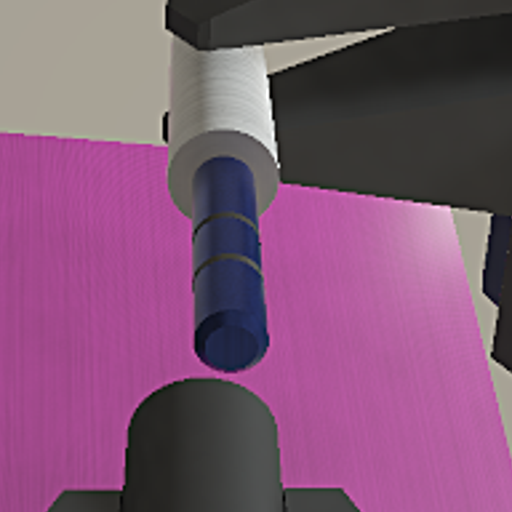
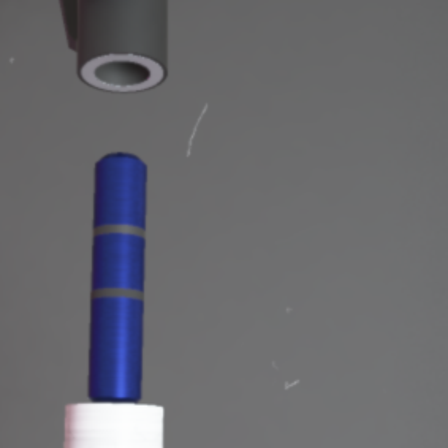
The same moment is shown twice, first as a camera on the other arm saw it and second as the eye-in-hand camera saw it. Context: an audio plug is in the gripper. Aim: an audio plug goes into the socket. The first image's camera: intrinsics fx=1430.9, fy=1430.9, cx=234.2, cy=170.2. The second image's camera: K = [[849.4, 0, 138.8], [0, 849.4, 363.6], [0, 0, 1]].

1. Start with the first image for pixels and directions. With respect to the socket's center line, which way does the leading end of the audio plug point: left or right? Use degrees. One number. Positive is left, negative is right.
-1

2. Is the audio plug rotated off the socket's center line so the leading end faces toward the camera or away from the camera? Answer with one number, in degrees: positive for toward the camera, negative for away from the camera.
+1

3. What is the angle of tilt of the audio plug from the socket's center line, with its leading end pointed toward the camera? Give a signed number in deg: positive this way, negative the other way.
+1

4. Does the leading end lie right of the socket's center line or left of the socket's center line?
Right

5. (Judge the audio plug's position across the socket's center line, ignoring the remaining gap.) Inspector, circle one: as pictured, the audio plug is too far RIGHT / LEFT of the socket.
Right
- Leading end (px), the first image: [231, 348]
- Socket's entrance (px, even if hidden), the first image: [202, 438]
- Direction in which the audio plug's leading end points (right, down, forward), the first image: [0.03, 0.46, -0.89]
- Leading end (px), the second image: [121, 158]
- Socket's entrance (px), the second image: [122, 73]
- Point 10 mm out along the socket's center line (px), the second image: [121, 150]
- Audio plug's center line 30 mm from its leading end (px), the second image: [114, 406]
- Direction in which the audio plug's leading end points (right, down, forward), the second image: [0.02, -0.99, 0.10]
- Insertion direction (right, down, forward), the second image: [0.01, -0.99, 0.11]
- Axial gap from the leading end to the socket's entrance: 11.9 mm
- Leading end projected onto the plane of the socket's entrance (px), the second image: [122, 64]
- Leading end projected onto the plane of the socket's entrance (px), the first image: [234, 440]
